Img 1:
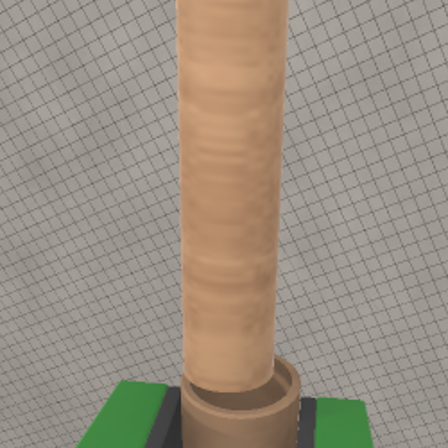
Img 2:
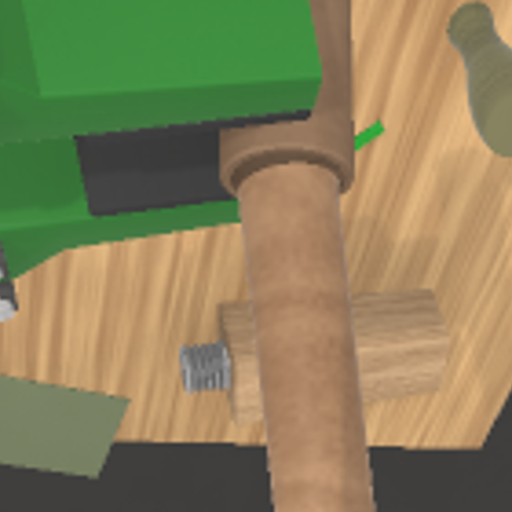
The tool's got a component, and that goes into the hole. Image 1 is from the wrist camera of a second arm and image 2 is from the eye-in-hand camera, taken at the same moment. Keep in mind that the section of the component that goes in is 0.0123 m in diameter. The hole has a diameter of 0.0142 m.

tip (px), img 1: [228, 369]
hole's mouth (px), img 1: [241, 378]
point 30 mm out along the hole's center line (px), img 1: [244, 174]
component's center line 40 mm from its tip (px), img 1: [232, 65]
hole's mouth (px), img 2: [287, 180]
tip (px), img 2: [287, 188]
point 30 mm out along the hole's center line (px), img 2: [293, 424]
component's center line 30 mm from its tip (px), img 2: [315, 433]
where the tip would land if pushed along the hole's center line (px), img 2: [287, 174]
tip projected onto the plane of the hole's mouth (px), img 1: [228, 379]
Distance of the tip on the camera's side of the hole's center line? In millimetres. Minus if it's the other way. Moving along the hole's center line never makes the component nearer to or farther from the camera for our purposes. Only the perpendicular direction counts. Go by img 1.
+0.1
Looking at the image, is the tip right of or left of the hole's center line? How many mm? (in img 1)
left, 1.7 mm
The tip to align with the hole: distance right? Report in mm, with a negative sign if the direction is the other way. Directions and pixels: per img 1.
+1.7
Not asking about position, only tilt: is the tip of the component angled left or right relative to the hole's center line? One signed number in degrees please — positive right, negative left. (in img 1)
0
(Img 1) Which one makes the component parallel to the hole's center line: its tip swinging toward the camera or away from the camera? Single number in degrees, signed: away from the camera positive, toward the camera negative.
+5
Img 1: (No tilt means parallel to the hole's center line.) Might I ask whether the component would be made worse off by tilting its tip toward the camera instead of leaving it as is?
Yes
